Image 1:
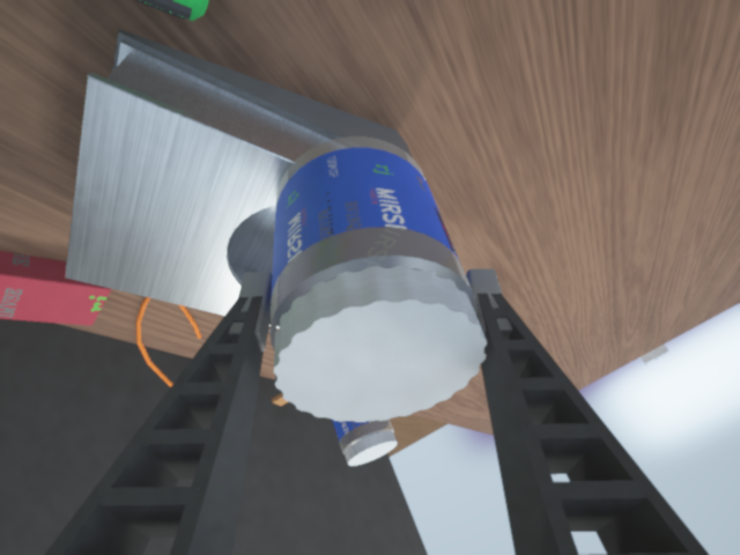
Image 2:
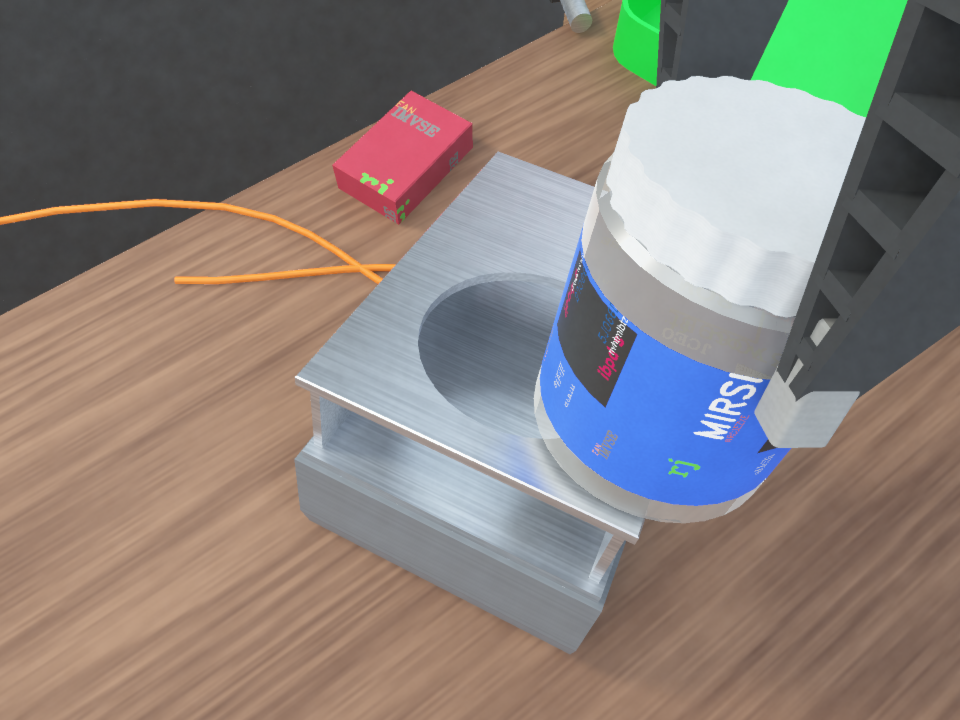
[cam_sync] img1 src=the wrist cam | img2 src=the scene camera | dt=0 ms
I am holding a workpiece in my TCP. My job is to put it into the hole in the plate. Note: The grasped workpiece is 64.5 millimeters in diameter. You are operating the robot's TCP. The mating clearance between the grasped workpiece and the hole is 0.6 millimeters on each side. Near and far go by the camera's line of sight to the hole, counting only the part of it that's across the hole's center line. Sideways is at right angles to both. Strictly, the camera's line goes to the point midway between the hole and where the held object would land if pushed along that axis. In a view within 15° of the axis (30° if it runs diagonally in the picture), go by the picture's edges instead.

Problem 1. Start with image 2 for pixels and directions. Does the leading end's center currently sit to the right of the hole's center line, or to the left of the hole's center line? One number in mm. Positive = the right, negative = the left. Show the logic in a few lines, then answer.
Leading end at [648, 419], hole at [529, 346]
Gap along the axis ≈ 0.5 mm
Pushed straight in, it lands at [647, 421]
Its miss has a component of 136.5 px to the right
Scale that way ≈ 3.56 px/mm
Offset = 136.5 / 3.56 = 38.3 mm
So: 38.3
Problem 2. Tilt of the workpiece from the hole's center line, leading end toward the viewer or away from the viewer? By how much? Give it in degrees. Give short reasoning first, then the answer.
Leading end at [648, 419]
50 mm back along its center line: [718, 286]
If it were straight, that would be at [718, 284]
The difference has a component of 1.5 px toward the viewer
At about 2.74 px/mm, that's 1.5 / 2.74 = 0.5 mm
Its tail end leans asin(0.5 / 50) = 1° that way, so its leading end points away from the viewer
So: away, 1 degree
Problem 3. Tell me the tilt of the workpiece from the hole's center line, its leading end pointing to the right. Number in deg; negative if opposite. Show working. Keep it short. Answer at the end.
Leading end at [648, 419]
50 mm back along its center line: [718, 286]
If it were straight, that would be at [718, 284]
The difference has a component of 0.2 px to the right
At about 4.68 px/mm, that's 0.2 / 4.68 = 0.0 mm
Its tail end leans asin(0.0 / 50) = 0° that way
So: 0
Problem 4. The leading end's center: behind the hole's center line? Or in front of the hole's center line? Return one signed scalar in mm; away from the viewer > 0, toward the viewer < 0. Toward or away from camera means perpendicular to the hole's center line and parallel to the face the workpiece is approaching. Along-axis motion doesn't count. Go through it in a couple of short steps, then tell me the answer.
Image 2: leading end at [648, 419], hole at [529, 346]
Image 1: leading end at [353, 205], hole at [299, 260]
Let g be the gap along the axis, d the offset away from image 2's camera, and s the offset to the right in image 2
s ≈ 38.3 mm
In image 2 it looks -10.9 mm out along the axis: 0.7 g + 0.71 d - 0.1 s = -10.9
In image 1 it looks 22.9 mm across the axis (right is positive): -0.94 d + 0.33 s = 22.9
Solving: g = 1.0 mm, d = -10.9 mm
So: -10.9
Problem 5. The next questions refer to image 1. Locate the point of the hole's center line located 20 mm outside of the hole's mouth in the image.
[299, 291]
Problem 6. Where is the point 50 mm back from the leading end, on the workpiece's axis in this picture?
[368, 289]
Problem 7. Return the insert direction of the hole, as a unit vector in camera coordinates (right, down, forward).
[-0.12, -0.70, 0.71]
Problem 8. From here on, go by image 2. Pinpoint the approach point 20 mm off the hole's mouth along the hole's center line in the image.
[543, 297]
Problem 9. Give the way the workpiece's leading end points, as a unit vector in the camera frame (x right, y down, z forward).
[-0.12, 0.66, 0.74]
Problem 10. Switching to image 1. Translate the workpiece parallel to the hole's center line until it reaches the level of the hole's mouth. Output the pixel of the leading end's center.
[353, 204]
